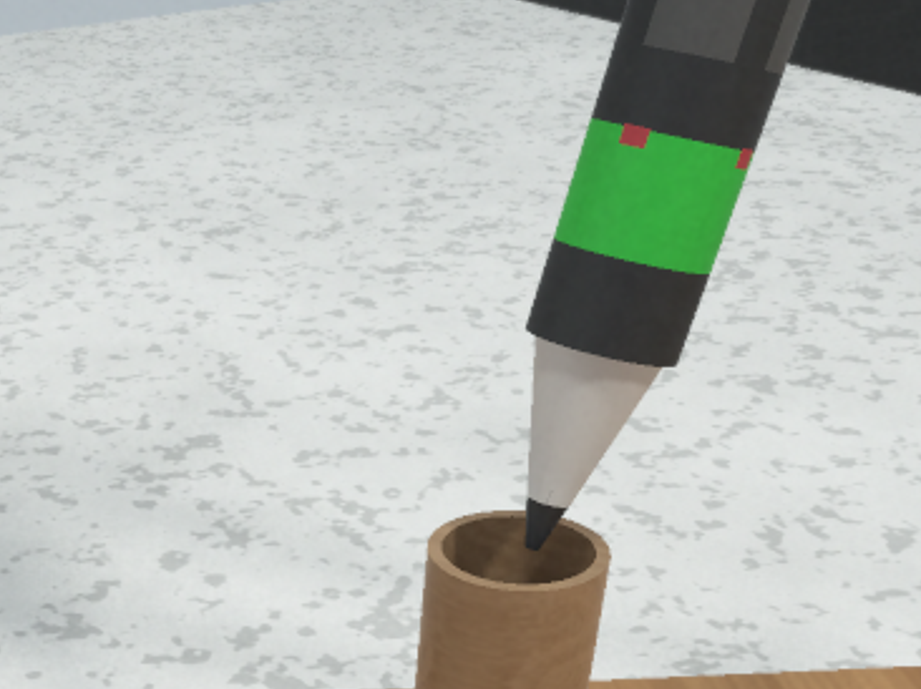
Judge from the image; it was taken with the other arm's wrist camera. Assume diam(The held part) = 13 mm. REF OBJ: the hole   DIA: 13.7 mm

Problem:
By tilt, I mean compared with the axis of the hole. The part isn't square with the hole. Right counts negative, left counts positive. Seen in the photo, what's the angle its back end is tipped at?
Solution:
-11°
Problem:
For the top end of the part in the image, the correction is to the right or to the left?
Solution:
left
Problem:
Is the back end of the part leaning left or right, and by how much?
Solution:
Right, 11°
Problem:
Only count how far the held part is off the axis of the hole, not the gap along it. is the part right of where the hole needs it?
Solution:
yes
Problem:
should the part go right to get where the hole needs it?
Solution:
no
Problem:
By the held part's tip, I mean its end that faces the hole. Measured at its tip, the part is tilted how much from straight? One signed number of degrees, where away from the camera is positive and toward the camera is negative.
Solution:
-12°
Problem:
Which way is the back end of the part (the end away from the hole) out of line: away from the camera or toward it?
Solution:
Away from the camera
